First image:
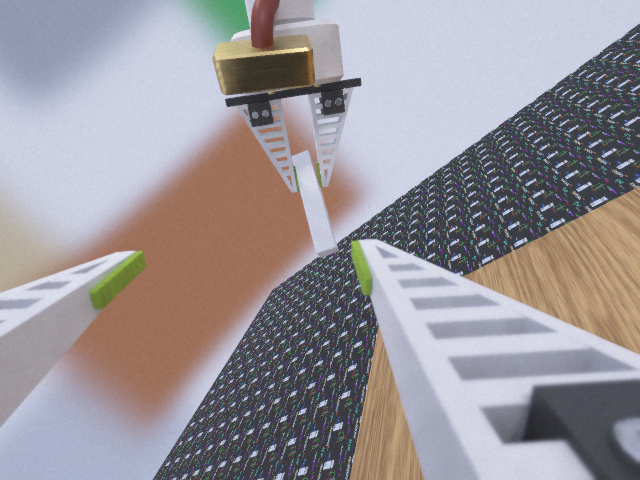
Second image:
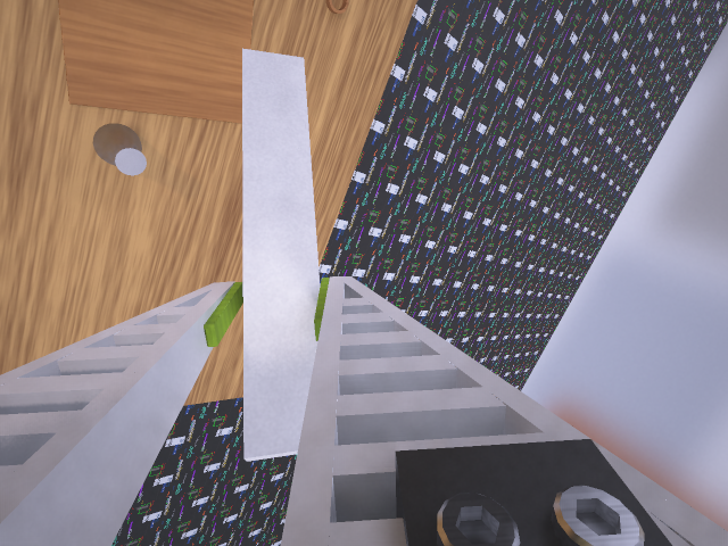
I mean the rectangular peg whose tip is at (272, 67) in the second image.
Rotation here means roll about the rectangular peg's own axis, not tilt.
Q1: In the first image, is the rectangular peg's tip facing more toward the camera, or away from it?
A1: Toward
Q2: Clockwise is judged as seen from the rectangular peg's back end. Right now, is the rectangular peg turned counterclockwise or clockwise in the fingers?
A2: Clockwise
